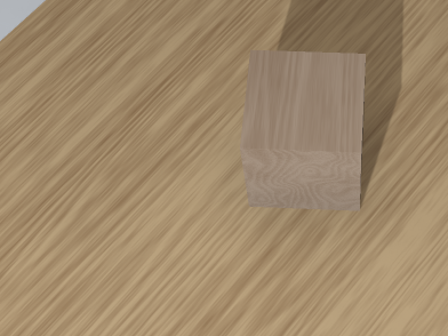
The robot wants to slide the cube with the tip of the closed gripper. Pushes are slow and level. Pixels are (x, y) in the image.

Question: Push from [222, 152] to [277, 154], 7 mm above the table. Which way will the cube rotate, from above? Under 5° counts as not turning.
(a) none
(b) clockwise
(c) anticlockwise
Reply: a
